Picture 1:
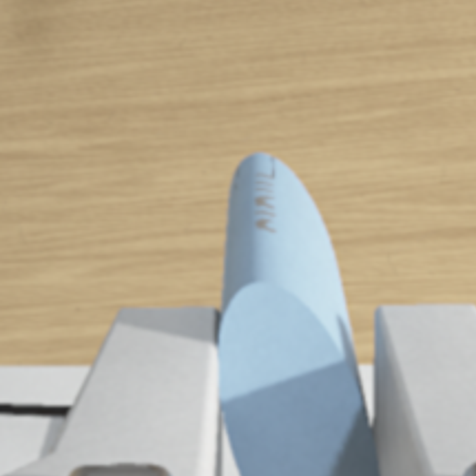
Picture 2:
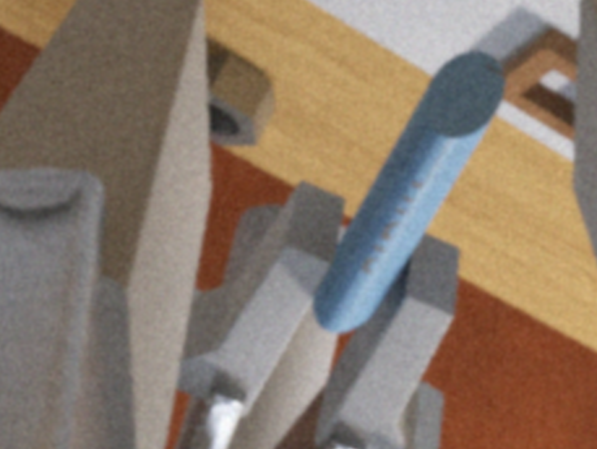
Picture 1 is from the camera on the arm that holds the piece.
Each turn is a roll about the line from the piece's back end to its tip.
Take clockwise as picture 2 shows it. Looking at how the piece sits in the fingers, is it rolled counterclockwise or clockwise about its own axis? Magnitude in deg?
clockwise, 16°
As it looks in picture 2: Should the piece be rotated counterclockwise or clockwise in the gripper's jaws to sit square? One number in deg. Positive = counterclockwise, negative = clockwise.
16
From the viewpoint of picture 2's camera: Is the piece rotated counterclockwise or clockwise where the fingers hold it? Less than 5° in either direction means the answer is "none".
clockwise
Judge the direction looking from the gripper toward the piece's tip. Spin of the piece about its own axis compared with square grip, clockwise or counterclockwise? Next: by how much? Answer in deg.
counterclockwise, 16°
